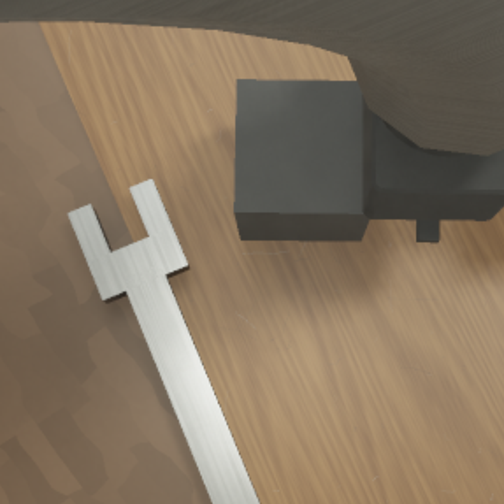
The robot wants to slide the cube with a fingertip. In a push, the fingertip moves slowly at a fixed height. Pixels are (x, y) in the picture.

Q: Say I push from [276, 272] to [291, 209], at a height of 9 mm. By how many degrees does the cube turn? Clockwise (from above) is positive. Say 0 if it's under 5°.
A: 0
